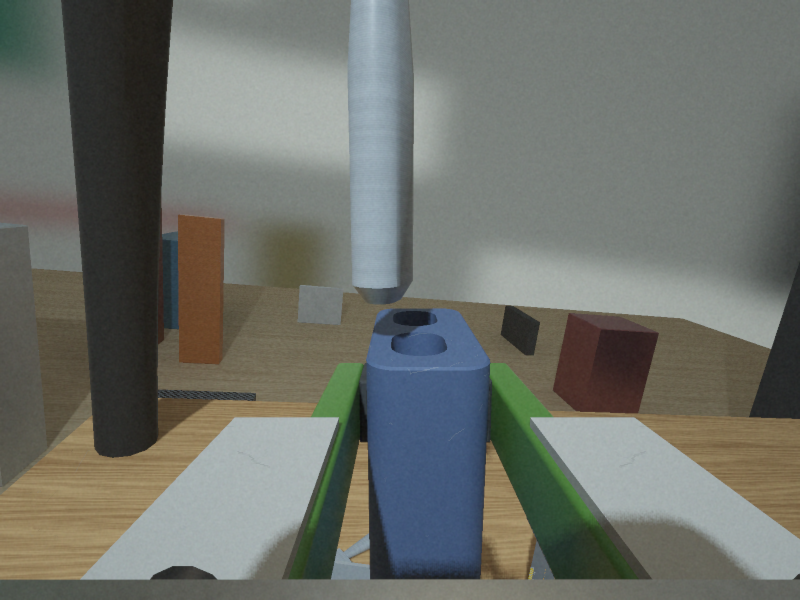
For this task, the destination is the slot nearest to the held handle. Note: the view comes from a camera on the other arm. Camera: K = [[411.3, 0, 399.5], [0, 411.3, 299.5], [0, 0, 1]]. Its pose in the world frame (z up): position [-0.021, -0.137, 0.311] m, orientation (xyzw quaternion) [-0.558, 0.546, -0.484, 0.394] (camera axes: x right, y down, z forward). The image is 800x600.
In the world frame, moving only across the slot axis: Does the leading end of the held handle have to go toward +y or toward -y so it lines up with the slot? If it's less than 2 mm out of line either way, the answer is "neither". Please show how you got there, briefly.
Move to the right ≈ 7.8 mm, along [-0.07, -0.99, 0.11]
Move further from the camera ≈ -1.8 mm, along [1.00, -0.07, -0.03]
y: 7.8 × -0.99 + -1.8 × -0.07 = -7.6 mm
So: -y
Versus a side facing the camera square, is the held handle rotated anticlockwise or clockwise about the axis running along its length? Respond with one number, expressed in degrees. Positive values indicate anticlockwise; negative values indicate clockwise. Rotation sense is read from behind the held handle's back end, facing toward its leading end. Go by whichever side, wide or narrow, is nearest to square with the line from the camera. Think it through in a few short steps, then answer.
Across its leading end, its midline runs from (370, 298) to (397, 301)
Square to the camera, that would run from (368, 300) to (398, 299)
So it's rolled about 26° clockwise
So: -26
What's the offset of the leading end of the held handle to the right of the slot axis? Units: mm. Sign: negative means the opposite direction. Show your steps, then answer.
Leading end at (383, 300), slot at (418, 343)
Gap along the axis ≈ 9.4 mm
Pushed straight in, it lands at (383, 340)
Its miss has a component of 34.6 px to the left
Scale that way ≈ 4.46 px/mm
Offset = 34.6 / 4.46 = 7.8 mm
So: -7.8
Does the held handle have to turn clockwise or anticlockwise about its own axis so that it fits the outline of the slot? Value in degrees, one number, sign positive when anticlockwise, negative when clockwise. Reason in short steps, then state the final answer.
Across its leading end, its midline runs from (370, 298) to (397, 301)
Matched to the slot, that would run from (368, 300) to (398, 300)
So it's rolled about 23° clockwise
So: 23
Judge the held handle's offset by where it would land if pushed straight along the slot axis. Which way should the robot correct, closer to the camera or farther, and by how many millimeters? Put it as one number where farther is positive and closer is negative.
-1.8 mm
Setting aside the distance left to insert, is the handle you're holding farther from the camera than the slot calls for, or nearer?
Farther
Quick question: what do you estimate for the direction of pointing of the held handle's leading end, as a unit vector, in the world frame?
[-0.03, -0.11, -0.99]
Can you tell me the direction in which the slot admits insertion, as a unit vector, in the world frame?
[-0.03, -0.11, -0.99]
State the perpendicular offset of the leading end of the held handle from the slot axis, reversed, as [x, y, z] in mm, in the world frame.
[-2.3, -7.6, 0.9]
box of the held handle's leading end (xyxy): [365, 296, 401, 304]
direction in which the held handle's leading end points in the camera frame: [0.00, 0.98, 0.19]
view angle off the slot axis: 73°
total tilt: 0°
